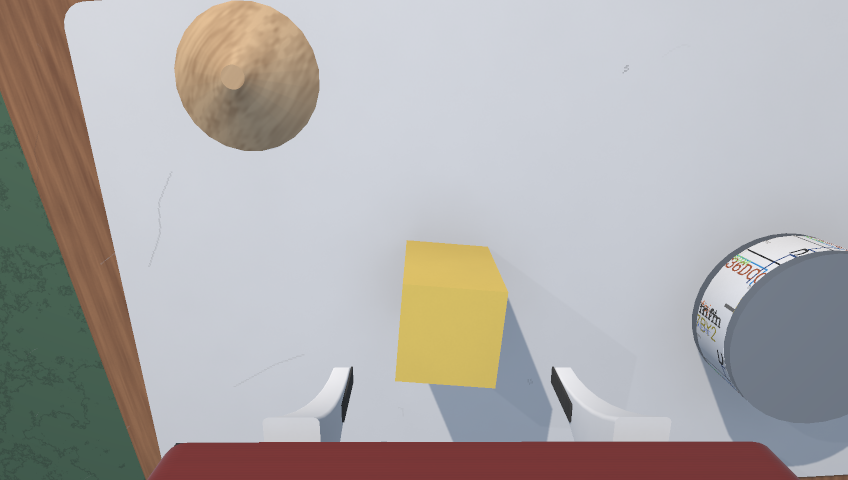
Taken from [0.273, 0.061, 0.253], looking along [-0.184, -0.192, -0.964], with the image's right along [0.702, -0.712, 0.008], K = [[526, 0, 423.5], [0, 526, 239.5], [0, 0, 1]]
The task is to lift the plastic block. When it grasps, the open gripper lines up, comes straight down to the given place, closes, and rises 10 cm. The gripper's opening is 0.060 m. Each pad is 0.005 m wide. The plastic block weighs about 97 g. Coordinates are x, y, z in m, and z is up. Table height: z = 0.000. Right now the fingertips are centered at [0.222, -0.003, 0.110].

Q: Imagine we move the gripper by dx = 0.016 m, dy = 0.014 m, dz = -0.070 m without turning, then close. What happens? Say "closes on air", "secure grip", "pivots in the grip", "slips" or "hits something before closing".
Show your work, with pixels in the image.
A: Open fingertips: [375, 243] and [518, 243]
Their height above the table: 0.040 m
Way in: clear.
Between the pads: nothing. They close 0.007 m to the side of it.
Answer: closes on air
